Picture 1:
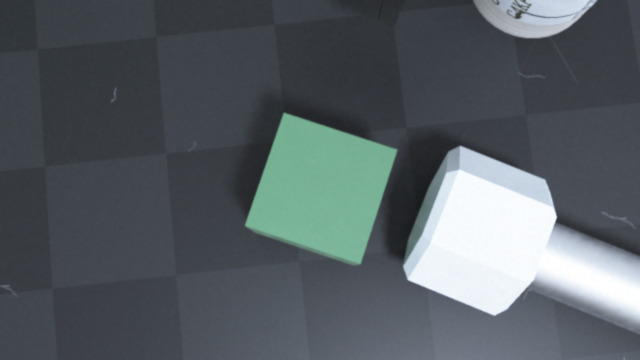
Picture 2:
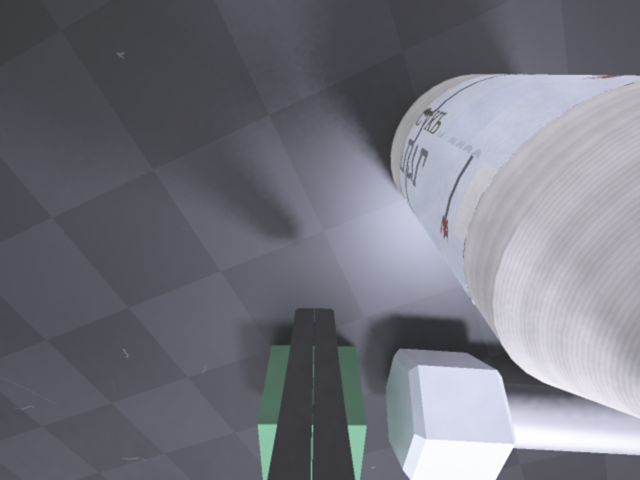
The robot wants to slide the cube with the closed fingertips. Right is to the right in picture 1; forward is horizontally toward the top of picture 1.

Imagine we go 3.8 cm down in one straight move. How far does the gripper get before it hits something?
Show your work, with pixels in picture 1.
Path of the gripper's tip: [380, 13] to [372, 48]
Height above the table: 3.2 cm to -0.6 cm
After 3.2 cm, a finger hits the table at [383, 54].
Answer: About 3.2 cm
